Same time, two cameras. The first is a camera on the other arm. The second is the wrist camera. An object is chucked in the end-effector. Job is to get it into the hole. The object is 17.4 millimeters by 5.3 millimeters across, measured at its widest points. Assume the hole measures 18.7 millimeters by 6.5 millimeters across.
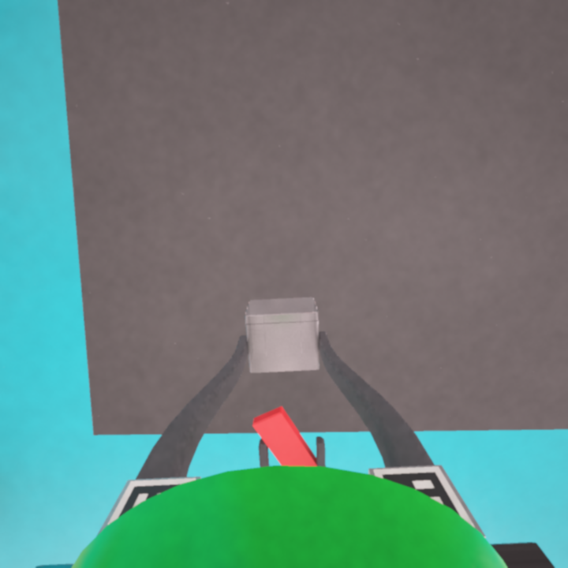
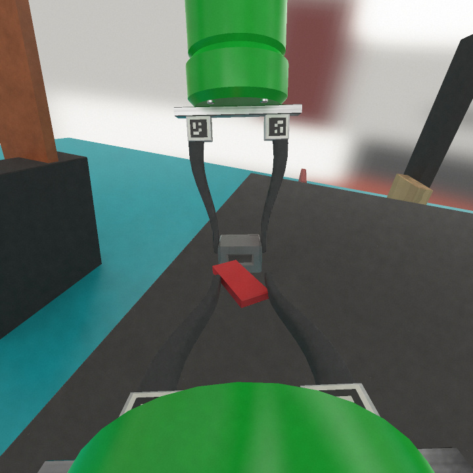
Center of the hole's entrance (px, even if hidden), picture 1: (284, 359)
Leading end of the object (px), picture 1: (266, 415)
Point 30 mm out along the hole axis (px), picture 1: (286, 407)
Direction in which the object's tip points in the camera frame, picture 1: [-0.48, -0.83, -0.28]
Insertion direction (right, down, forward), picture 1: [-0.05, -0.96, -0.28]
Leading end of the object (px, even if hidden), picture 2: (224, 265)
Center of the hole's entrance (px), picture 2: (240, 259)
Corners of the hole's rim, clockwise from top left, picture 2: (228, 256), (251, 255), (251, 263), (228, 263)
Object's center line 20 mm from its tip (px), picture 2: (236, 279)
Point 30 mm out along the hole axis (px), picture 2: (240, 277)
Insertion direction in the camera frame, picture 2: [0.01, -0.32, 0.95]
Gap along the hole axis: 28.0 mm
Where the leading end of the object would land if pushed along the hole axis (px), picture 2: (226, 250)
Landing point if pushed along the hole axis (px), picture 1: (263, 368)

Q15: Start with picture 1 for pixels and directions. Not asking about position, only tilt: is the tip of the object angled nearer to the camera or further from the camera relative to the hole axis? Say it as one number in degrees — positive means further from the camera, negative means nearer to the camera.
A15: -1

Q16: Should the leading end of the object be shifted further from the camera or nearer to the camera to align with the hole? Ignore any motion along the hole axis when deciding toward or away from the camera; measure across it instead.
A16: Further

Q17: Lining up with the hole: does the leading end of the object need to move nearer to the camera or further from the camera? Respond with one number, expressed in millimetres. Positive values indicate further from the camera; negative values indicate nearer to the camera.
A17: 7.3
